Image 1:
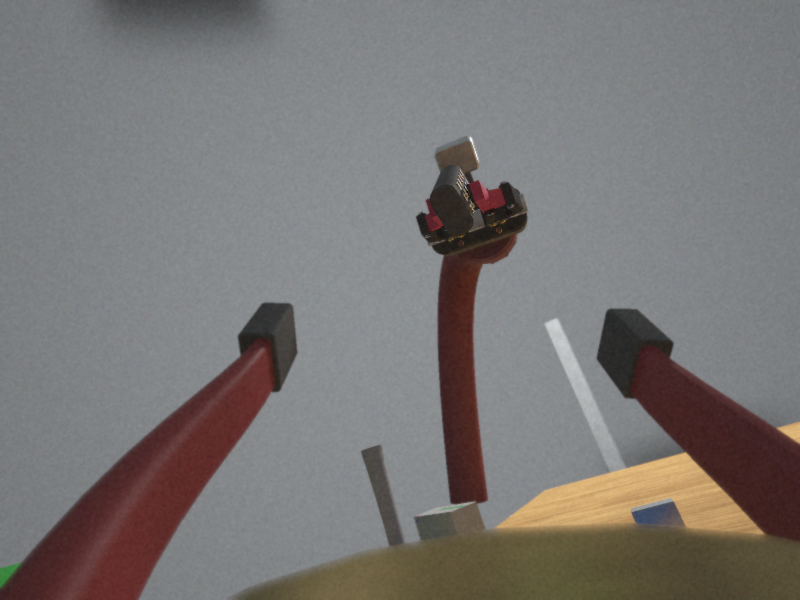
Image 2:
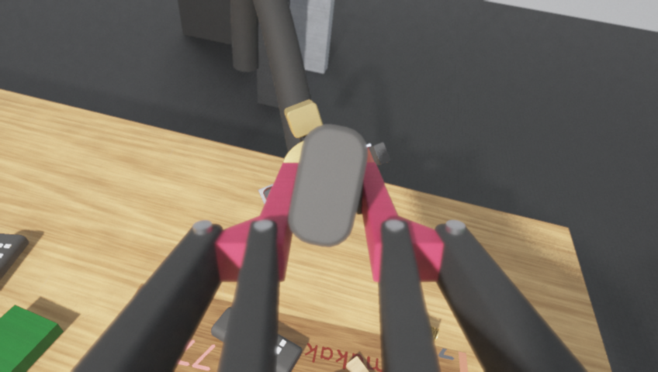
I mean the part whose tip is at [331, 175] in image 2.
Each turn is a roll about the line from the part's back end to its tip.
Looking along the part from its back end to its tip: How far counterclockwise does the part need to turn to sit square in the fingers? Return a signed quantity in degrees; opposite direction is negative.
11.5
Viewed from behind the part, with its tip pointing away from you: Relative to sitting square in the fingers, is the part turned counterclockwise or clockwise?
Clockwise
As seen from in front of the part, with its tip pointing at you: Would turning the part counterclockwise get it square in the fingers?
No
